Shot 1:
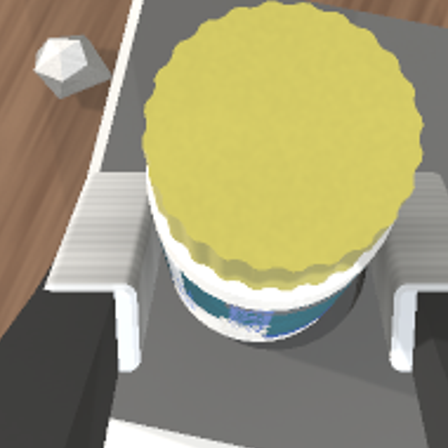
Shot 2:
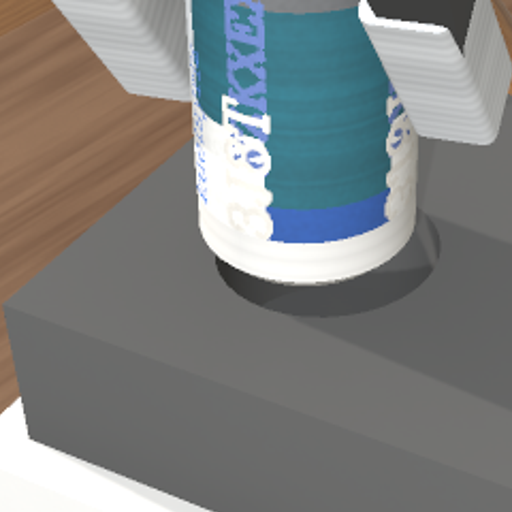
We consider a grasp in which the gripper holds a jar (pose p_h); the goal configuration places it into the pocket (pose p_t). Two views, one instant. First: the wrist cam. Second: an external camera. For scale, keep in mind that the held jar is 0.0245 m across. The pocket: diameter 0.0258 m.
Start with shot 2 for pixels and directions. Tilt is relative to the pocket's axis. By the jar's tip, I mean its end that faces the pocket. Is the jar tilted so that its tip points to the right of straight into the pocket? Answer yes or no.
no
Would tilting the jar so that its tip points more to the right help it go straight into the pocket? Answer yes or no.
yes
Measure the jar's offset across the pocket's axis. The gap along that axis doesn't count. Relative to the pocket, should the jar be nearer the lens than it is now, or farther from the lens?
Nearer
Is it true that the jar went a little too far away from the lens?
Yes
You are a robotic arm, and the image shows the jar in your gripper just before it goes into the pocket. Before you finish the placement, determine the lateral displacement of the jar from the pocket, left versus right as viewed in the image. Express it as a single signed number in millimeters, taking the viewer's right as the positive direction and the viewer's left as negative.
-2.2 mm
